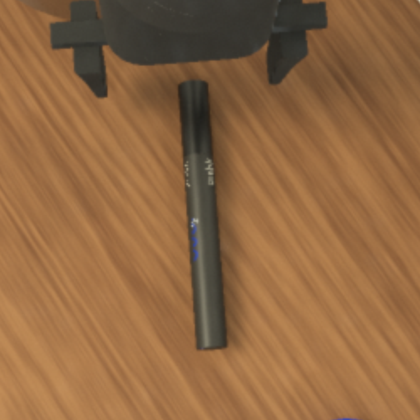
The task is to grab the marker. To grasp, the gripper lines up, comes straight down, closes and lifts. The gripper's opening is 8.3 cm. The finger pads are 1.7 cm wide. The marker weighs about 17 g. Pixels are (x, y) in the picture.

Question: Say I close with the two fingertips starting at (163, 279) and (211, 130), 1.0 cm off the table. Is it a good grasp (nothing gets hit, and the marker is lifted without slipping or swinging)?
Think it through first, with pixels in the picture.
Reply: Way in: a finger hits the marker at (199, 121).
Answer: No
